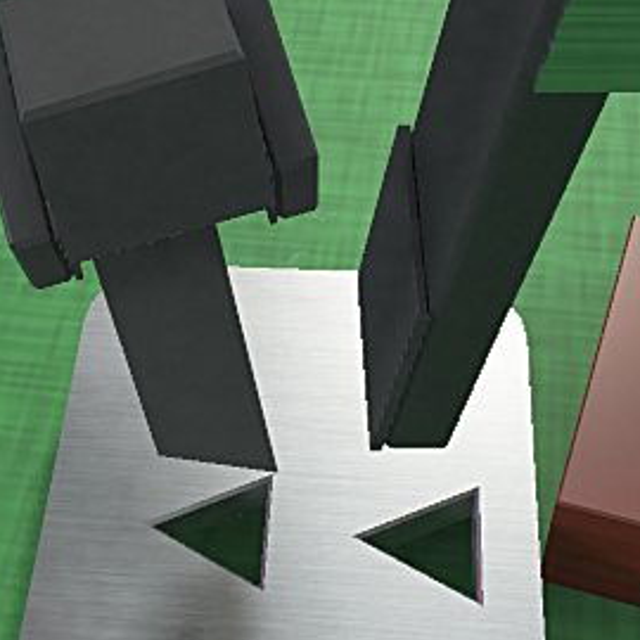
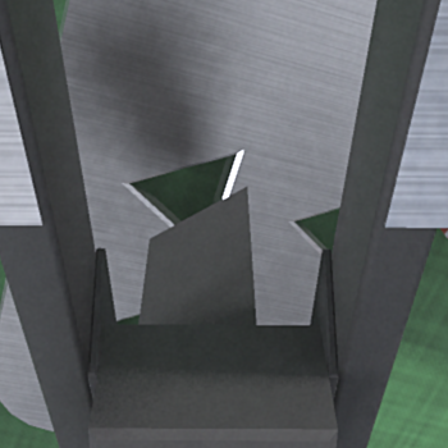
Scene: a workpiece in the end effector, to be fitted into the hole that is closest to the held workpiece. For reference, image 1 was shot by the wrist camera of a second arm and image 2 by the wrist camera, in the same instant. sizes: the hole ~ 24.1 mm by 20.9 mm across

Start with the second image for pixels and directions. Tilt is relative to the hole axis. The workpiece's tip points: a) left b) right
b

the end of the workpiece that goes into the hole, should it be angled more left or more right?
left

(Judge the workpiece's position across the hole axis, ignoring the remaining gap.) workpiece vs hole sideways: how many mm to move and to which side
2.0 mm, left

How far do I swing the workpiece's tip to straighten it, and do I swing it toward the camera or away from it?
5°, toward the camera

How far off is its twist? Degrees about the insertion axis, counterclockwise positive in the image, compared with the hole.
+17

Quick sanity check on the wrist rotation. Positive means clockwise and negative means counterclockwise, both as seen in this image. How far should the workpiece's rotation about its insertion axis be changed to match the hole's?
17°

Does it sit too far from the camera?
No.

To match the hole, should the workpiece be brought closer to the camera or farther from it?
Farther
